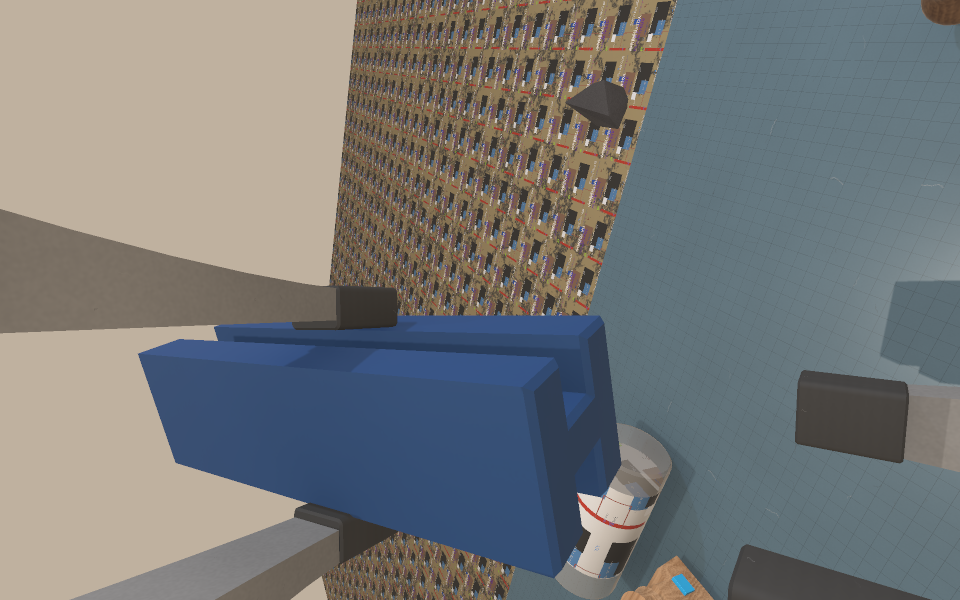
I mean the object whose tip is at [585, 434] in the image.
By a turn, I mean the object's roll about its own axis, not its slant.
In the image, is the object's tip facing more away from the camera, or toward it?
toward
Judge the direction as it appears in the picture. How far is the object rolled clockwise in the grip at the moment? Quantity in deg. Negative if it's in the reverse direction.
-17
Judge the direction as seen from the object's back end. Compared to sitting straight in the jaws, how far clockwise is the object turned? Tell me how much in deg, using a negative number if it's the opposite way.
17
